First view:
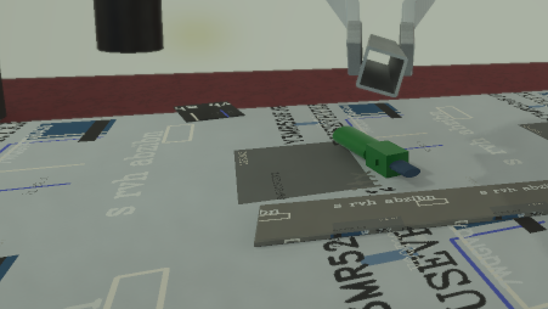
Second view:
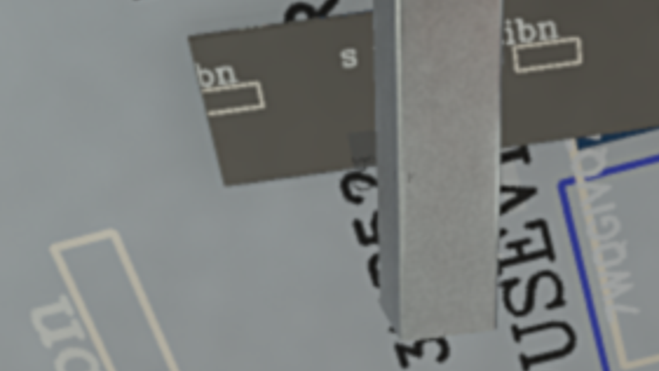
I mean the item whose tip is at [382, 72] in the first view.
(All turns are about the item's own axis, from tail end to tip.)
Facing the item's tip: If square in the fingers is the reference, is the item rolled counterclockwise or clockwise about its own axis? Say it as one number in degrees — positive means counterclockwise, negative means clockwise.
-16

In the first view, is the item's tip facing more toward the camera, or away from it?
toward

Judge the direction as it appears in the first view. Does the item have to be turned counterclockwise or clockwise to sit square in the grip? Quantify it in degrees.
counterclockwise, 16°

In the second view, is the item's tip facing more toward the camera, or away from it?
away
